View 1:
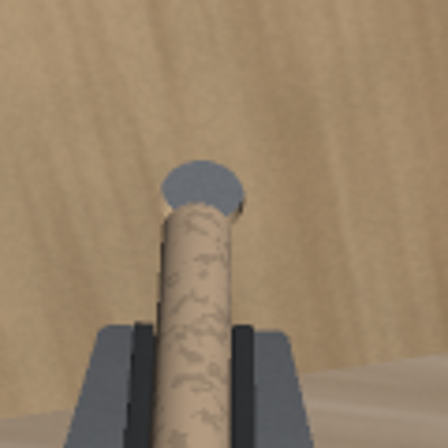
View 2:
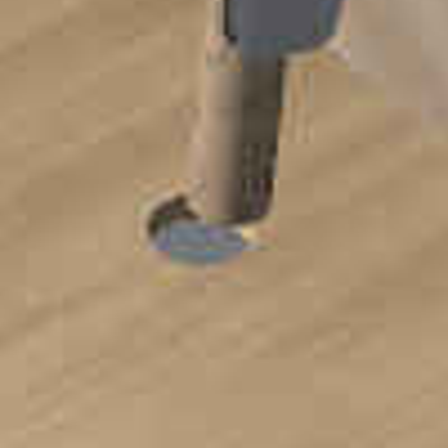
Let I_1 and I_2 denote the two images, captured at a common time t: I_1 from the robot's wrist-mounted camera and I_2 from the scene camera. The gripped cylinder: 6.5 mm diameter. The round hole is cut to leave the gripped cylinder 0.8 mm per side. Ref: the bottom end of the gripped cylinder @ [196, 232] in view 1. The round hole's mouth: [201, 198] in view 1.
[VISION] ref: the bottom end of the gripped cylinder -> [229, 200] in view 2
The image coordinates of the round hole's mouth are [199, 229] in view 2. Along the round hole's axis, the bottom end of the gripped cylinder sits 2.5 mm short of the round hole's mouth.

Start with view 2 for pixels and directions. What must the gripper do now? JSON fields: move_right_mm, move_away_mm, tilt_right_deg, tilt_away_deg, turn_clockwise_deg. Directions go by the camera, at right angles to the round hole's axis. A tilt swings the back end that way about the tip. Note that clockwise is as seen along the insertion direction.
{"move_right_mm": -2.2, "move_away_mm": -0.8, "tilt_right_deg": -2, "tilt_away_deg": -4, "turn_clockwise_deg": 0}
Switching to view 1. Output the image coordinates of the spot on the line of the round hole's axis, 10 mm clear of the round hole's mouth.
[196, 251]
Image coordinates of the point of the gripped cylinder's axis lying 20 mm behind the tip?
[192, 361]
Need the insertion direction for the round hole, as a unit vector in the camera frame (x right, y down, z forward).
[0.10, -0.53, 0.84]
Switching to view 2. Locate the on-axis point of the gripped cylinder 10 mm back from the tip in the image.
[239, 99]
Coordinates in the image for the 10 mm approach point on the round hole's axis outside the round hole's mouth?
[204, 134]
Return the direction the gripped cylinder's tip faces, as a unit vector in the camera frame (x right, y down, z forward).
[-0.09, 0.81, 0.58]
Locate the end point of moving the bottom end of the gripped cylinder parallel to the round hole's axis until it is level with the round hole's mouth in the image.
[228, 223]
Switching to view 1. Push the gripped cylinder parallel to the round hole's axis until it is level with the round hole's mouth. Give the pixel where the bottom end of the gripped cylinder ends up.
[197, 219]
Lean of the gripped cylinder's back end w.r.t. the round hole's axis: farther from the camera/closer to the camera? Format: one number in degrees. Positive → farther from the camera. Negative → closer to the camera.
3.7
